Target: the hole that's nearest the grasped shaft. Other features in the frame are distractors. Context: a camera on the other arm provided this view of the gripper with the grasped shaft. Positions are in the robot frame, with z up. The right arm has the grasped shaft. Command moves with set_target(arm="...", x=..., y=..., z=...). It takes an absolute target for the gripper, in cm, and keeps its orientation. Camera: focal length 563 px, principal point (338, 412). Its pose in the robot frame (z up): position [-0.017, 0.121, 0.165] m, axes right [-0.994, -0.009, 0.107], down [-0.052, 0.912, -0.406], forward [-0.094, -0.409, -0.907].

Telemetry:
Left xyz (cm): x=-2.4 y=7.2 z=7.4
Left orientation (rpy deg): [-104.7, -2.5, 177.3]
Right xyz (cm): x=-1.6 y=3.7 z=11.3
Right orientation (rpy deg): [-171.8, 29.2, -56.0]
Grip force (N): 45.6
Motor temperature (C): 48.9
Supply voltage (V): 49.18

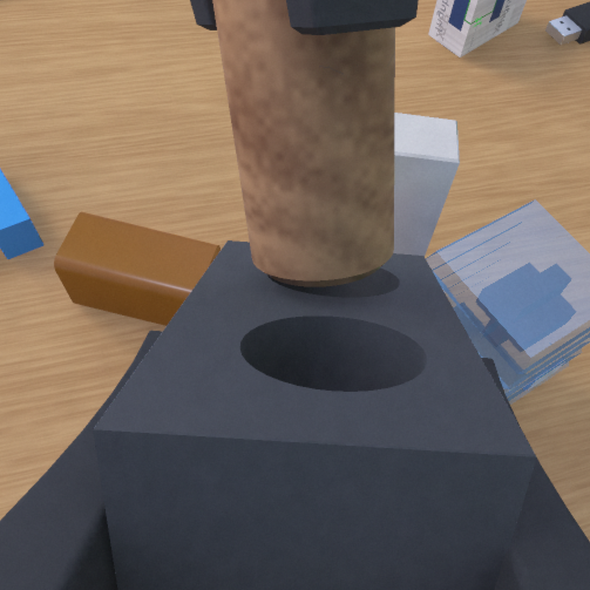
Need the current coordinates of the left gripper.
x=-2.4 y=7.2 z=7.4
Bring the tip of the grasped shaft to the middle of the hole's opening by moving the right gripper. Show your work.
Now at x=-1.6 y=3.7 z=11.3
Move by x=-0.3 y=-0.3 z=-0.8
x: -1.6 - 0.3 = -1.9
y: 3.7 - 0.3 = 3.4
z: 11.3 - 0.8 = 10.5
Answer: set_target(arm="right", x=-1.9, y=3.4, z=10.5)
